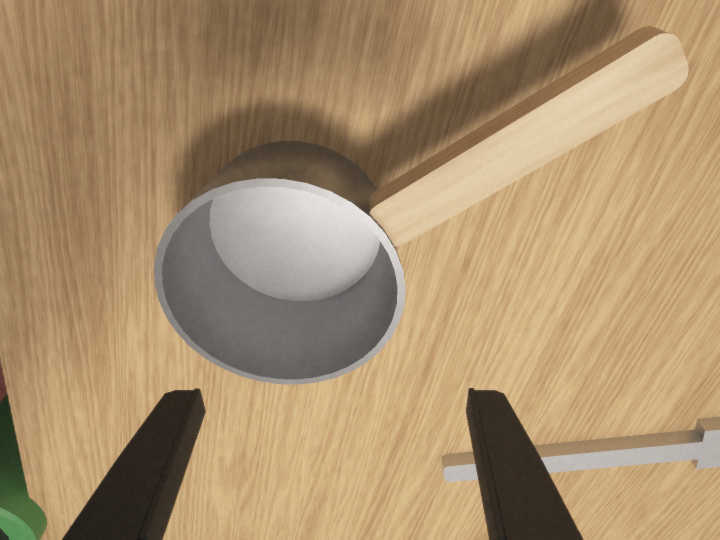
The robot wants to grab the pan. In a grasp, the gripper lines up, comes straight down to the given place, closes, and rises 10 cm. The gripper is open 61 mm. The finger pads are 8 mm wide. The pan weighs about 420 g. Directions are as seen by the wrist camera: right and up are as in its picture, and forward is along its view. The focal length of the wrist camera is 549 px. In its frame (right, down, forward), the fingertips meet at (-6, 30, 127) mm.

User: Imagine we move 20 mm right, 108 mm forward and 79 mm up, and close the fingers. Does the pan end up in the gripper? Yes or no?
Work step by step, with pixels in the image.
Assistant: Open fingertips: (322, 156) and (464, 154)
Their height above the table: 36 mm
Way in: a finger hits the pan at (317, 188).
Answer: No
